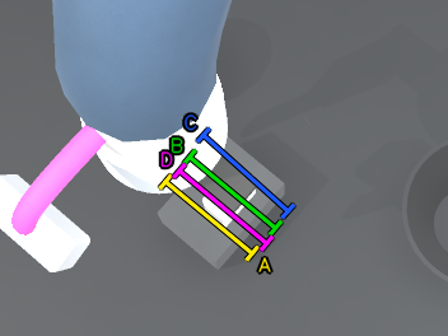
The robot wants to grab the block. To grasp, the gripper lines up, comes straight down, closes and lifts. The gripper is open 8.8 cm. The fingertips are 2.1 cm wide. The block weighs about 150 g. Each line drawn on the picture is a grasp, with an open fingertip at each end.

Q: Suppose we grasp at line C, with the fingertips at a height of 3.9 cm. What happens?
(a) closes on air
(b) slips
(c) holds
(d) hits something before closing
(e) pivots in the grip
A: a
